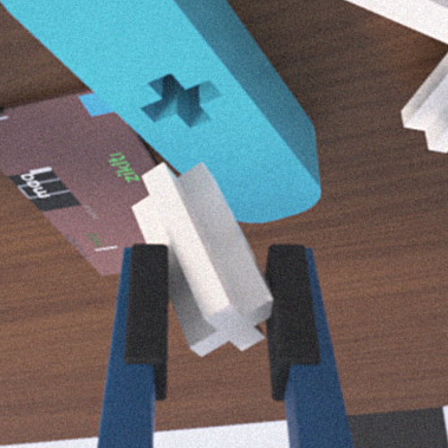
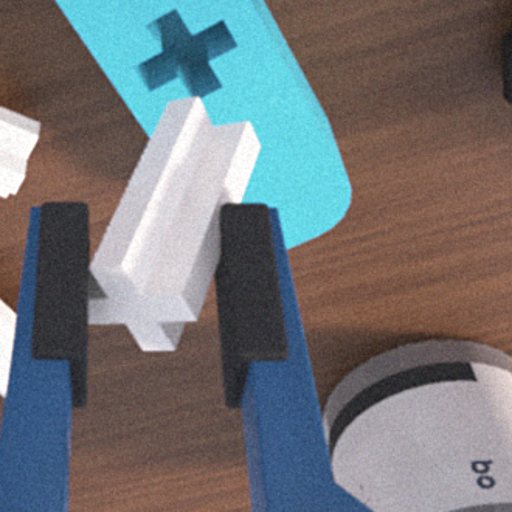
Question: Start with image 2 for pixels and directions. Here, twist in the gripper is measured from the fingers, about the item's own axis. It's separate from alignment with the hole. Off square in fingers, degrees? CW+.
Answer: -28°

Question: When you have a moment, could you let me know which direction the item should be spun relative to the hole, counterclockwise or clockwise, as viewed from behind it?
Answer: Counterclockwise

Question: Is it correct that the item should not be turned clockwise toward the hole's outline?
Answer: Yes

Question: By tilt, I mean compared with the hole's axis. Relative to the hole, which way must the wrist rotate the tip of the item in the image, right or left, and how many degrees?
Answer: Left, 21 degrees

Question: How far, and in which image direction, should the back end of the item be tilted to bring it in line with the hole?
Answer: 21° to the right

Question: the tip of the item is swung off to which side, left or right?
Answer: right

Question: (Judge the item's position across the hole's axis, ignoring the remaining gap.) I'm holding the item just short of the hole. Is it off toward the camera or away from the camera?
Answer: It's off away from the camera.

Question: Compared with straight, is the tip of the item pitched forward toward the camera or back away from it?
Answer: The tip is pitched forward toward the camera.

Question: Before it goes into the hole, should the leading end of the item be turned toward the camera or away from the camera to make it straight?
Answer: away

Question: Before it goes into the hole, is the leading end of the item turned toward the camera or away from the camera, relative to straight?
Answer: toward

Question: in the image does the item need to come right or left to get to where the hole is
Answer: left
